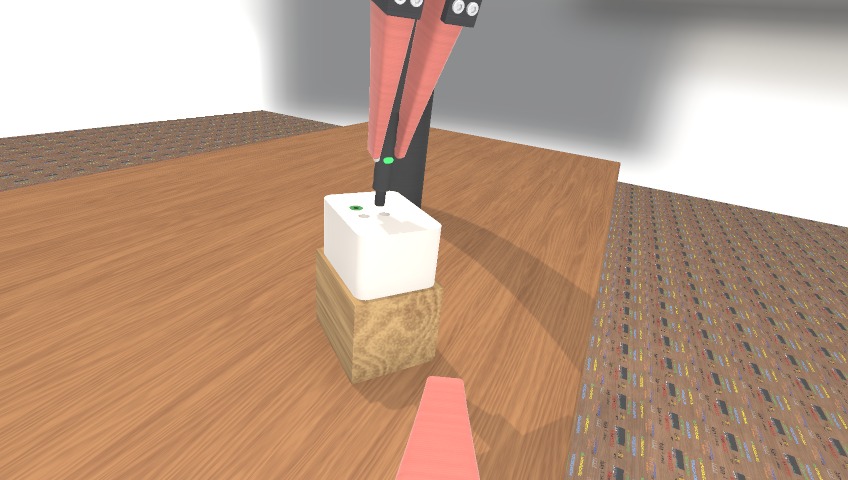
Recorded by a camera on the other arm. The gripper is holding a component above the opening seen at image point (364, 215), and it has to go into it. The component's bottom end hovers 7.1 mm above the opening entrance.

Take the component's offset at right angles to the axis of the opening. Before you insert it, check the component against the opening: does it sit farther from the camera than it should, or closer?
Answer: Farther
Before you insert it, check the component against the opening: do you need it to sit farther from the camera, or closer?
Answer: Closer
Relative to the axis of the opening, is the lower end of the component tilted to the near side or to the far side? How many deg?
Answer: Far side, 6.3°
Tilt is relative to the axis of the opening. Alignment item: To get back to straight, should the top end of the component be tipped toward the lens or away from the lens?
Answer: The top end should be tipped 6.3° away from the lens.
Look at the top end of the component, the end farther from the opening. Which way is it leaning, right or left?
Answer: Right
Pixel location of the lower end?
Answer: x=379, y=204
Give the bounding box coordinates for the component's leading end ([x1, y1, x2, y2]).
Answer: [374, 202, 384, 206]
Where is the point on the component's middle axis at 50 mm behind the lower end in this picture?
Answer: x=387, y=129
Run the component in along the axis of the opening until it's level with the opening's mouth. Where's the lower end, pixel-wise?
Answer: x=378, y=214
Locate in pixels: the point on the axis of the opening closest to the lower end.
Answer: x=364, y=205
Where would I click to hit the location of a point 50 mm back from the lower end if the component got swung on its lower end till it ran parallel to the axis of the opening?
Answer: x=384, y=126
